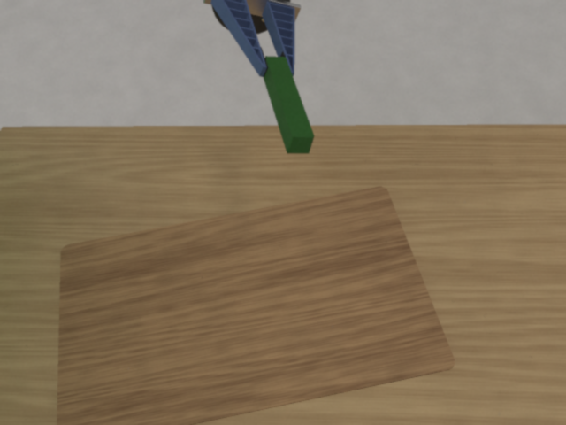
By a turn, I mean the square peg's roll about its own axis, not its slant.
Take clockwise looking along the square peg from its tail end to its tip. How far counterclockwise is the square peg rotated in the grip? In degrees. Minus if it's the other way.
-10

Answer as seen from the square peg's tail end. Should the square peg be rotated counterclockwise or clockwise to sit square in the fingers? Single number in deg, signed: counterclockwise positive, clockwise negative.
10
